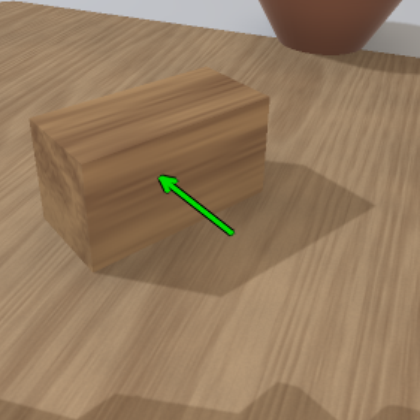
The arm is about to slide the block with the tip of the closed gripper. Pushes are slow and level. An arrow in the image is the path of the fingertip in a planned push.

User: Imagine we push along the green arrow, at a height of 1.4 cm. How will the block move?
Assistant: It slides along with almost no turn.

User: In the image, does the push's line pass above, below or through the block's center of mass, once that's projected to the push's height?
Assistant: Through it

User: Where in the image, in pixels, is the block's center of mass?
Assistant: [156, 157]

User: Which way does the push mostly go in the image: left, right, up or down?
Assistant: left

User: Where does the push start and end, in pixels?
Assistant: From [231, 232] to [161, 178]
